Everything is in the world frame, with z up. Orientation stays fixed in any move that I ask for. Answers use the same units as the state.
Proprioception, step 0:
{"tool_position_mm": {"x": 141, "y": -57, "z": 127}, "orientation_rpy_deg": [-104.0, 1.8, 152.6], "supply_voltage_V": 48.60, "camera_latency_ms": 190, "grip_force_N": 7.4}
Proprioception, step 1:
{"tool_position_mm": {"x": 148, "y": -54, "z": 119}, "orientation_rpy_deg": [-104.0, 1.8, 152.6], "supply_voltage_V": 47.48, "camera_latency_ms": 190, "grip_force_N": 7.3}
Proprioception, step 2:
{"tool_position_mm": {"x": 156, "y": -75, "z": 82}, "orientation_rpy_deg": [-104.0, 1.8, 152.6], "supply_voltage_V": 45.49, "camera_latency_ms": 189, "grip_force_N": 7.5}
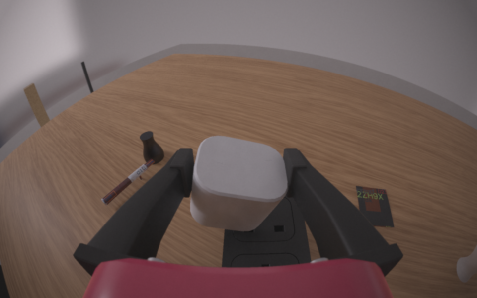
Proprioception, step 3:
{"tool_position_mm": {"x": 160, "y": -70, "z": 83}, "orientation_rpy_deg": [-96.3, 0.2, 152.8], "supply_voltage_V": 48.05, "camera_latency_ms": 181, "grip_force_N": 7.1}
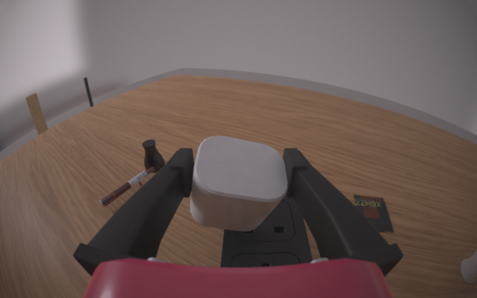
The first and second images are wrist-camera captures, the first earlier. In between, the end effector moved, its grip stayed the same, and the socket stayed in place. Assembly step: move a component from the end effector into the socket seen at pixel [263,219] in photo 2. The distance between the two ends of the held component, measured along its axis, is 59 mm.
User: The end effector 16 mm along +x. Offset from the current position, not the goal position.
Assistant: {"x": 16, "y": 0, "z": 0}
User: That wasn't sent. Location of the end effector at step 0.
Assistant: {"x": 141, "y": -57, "z": 127}
